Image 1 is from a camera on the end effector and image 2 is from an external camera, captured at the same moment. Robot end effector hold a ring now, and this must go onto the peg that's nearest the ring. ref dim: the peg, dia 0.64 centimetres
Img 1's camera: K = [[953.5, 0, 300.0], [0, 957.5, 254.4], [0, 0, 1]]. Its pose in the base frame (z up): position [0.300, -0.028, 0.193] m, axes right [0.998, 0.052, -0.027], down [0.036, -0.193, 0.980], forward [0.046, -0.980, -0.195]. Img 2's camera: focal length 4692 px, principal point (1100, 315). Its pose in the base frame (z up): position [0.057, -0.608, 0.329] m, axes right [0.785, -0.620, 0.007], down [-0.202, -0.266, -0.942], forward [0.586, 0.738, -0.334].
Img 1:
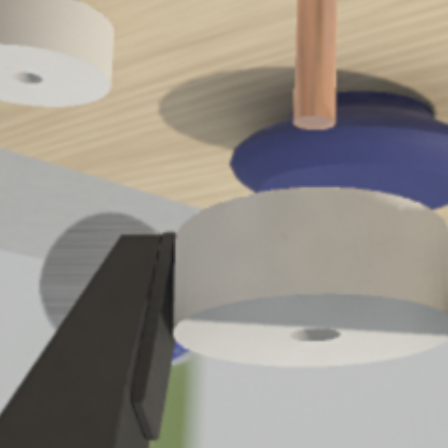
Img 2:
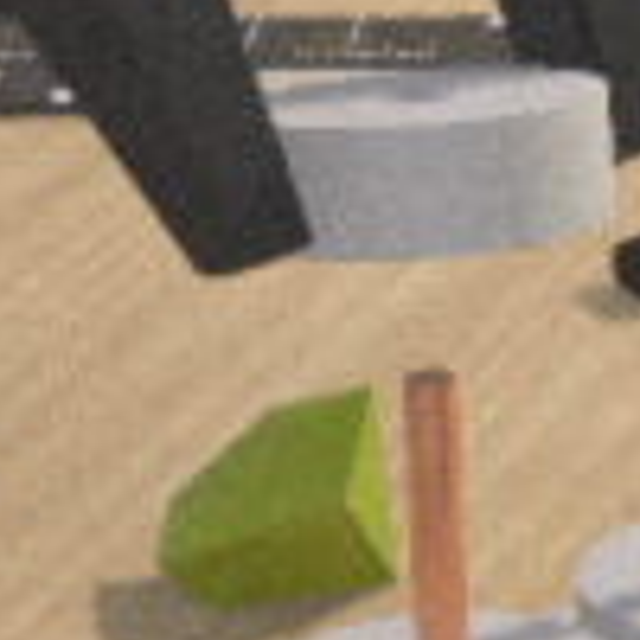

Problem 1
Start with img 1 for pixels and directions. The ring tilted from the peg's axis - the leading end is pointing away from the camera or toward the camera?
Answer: Away
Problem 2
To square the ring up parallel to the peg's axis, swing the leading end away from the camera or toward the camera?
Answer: Toward
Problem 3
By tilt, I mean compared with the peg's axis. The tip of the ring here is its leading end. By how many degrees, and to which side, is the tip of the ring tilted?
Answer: 3° to the left
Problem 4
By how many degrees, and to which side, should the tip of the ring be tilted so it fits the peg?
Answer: 3° to the right
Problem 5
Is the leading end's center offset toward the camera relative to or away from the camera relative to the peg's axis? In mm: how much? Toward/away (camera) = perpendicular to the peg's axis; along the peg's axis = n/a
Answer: Away, 1.1 mm
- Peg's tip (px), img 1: (314, 122)
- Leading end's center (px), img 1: (312, 240)
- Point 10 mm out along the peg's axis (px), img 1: (312, 185)
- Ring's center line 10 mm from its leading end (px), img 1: (314, 304)
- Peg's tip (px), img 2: (430, 378)
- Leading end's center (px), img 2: (430, 226)
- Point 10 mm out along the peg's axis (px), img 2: (426, 295)
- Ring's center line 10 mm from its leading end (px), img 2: (423, 139)
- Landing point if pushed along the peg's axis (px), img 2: (437, 380)
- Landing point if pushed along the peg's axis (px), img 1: (315, 125)
